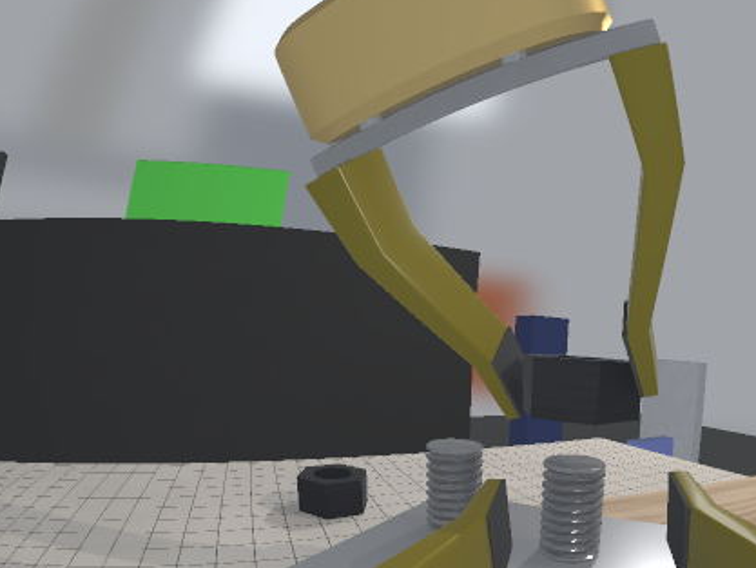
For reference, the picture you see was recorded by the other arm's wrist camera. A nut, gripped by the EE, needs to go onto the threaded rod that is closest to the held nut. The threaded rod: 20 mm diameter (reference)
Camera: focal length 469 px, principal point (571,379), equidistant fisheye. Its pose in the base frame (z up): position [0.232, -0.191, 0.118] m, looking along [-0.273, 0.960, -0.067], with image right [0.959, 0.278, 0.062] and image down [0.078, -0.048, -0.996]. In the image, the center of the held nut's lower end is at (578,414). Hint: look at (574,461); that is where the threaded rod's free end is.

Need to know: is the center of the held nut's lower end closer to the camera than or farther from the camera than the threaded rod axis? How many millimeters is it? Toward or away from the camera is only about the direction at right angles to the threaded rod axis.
Unclear from this view: probably between 6.0 mm closer and 4.0 mm farther. I'd look again from closer, or from another side.
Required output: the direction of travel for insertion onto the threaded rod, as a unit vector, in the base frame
[0.00, 0.00, -1.00]
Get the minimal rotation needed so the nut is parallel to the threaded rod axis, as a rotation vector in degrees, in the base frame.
[0, 0, 0]
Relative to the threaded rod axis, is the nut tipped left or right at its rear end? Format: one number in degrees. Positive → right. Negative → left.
0
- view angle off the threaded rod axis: 76 degrees
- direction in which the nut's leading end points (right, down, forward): [-0.07, 1.00, 0.07]
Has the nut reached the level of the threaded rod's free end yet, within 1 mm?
no
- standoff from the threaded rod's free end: 14.6 mm
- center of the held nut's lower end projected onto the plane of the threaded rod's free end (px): (574,461)
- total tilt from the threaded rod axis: 0 degrees
